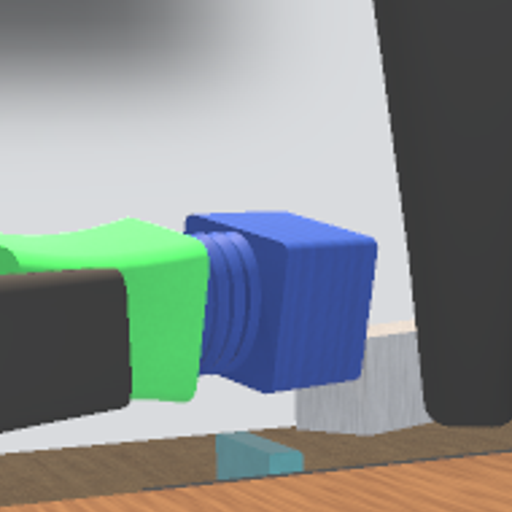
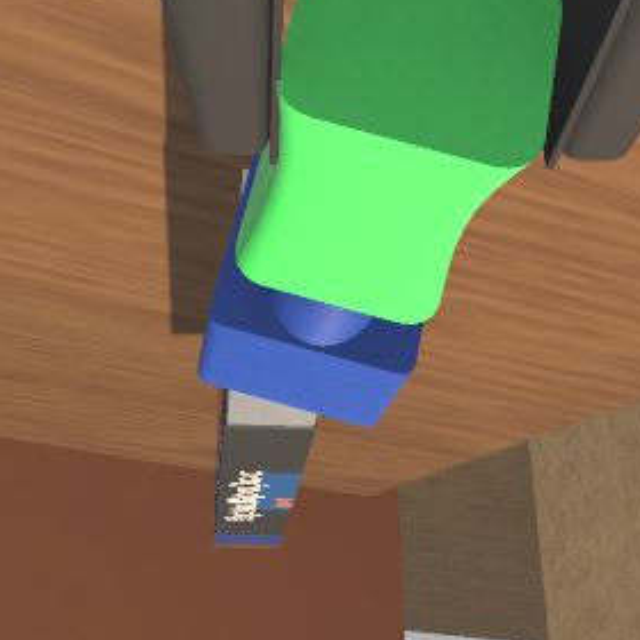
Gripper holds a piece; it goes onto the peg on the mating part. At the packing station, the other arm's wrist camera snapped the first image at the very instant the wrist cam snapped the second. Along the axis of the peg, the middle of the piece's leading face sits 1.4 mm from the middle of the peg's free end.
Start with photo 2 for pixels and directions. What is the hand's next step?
Swing the piece's back end 3.7° left, pivoting on its leading end. Twist it 12.8° counterclockwise, as seen from its back end. Move the piece 3 mm left and 14 mm away from the camera. Then slide it straight on.
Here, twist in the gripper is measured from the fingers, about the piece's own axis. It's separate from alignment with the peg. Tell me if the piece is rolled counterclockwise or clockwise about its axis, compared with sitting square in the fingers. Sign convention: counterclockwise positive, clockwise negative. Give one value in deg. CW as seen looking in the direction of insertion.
-12.8
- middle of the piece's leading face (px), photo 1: (318, 294)
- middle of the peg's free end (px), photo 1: (330, 384)
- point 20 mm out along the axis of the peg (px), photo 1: (243, 399)
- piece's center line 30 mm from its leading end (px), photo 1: (172, 308)
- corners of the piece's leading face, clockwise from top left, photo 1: (277, 208), (380, 239), (361, 382), (262, 345)
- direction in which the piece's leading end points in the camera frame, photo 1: [0.69, -0.13, 0.71]
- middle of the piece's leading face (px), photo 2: (305, 320)
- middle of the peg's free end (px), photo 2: (299, 221)
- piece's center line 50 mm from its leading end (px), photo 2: (391, 109)
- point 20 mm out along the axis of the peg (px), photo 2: (313, 145)
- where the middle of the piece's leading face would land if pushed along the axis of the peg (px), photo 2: (304, 324)
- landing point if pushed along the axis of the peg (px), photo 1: (324, 293)
